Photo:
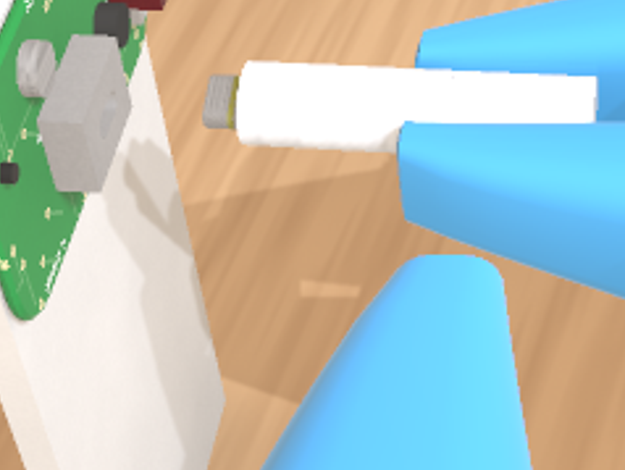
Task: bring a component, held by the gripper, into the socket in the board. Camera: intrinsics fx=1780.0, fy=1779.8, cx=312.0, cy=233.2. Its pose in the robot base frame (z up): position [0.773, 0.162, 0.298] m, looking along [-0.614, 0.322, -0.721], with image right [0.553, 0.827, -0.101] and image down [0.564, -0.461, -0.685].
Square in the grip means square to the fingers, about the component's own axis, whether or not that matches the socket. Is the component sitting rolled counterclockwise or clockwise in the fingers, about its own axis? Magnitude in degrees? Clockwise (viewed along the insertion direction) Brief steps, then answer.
Across its leading end, its midline runs from (203, 124) to (212, 77)
Square in the fingers, that would run from (202, 119) to (214, 82)
So it's rolled about 17° counterclockwise
Final answer: 17 degrees counterclockwise

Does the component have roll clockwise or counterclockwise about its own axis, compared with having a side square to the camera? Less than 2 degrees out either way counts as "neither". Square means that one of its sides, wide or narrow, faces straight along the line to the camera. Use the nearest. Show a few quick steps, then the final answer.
Across its leading end, its midline runs from (203, 124) to (212, 77)
Square to the camera, that would run from (207, 128) to (209, 73)
So it's rolled about 30° clockwise
Final answer: Clockwise

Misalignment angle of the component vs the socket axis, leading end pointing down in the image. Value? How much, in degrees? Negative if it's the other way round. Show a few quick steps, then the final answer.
Leading end at (208, 101)
50 mm back along its center line: (550, 118)
If it were straight, that would be at (550, 118)
The difference has a component of 0.0 px down in the image
At about 7.09 px/mm, that's 0.0 / 7.09 = 0.0 mm
Its rear end leans asin(0.0 / 50) = 0° that way
Final answer: 0

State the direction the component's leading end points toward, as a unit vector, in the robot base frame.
[-0.70, -0.72, 0.00]

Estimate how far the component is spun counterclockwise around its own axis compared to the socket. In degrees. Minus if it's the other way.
17

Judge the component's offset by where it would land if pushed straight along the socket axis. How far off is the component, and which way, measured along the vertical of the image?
2.8 mm toward the top

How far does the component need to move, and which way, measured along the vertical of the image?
2.8 mm toward the bottom

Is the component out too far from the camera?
Yes

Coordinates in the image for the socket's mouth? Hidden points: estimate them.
(108, 114)

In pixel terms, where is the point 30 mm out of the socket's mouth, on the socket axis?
(307, 125)

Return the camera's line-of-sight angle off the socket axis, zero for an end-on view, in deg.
72

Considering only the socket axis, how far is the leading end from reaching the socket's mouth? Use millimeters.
14.4 mm

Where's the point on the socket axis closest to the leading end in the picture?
(202, 119)
